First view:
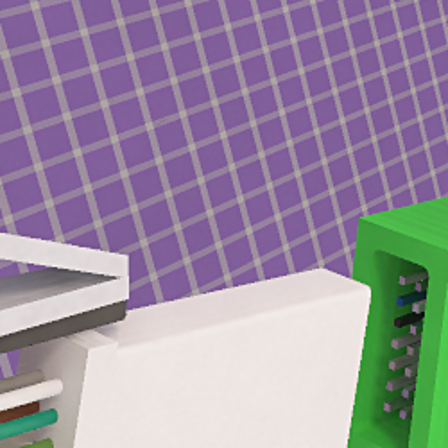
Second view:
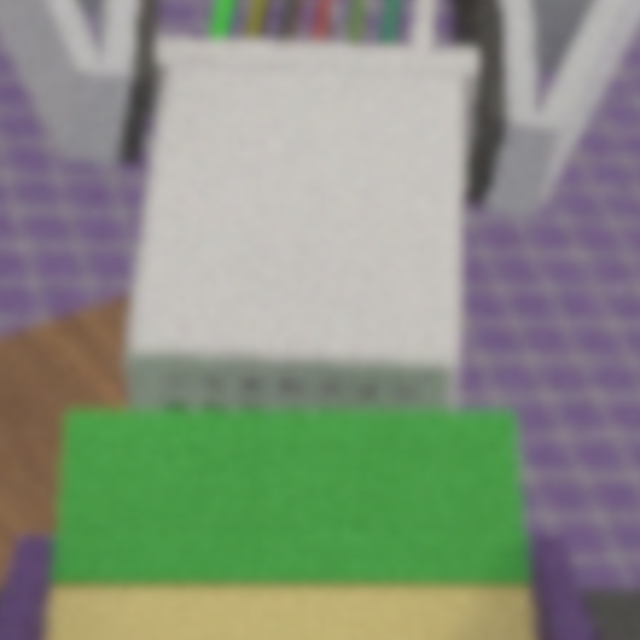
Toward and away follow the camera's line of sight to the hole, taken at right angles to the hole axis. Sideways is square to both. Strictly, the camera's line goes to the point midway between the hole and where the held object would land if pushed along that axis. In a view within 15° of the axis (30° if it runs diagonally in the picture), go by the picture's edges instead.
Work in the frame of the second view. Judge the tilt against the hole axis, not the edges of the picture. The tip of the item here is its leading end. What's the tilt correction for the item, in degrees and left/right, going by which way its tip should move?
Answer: 3° right
